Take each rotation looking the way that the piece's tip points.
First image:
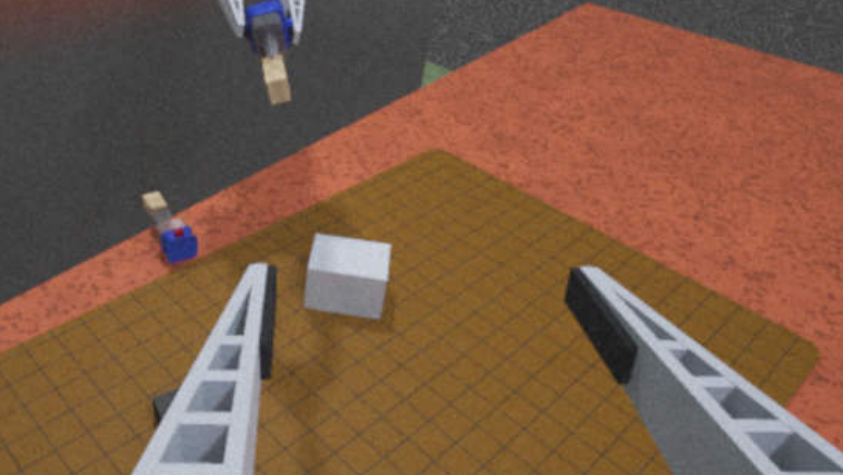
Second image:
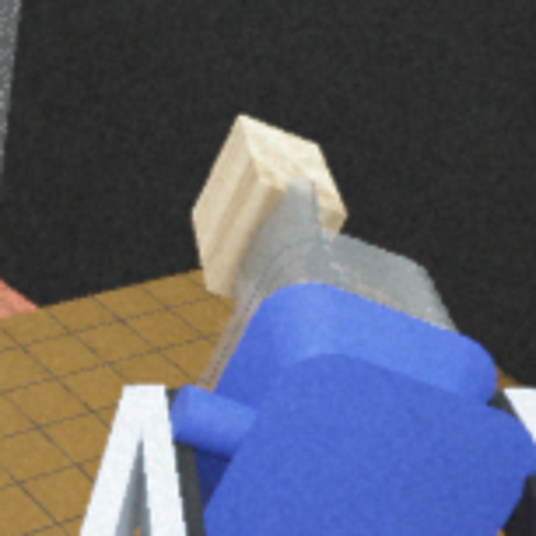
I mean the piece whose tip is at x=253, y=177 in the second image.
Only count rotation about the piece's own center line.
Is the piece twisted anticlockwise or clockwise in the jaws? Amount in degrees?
21.7 degrees clockwise
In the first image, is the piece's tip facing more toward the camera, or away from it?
Toward
